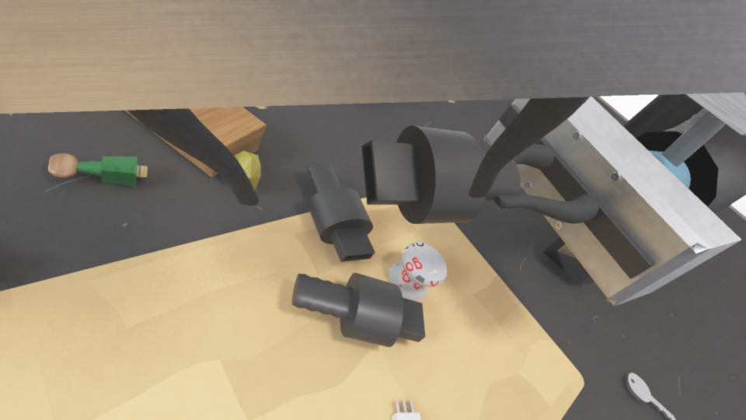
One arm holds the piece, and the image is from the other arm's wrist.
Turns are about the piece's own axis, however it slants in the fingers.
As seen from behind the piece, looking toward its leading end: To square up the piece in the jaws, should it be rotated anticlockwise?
no
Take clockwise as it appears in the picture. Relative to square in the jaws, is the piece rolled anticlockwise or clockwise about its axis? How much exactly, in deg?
30° clockwise
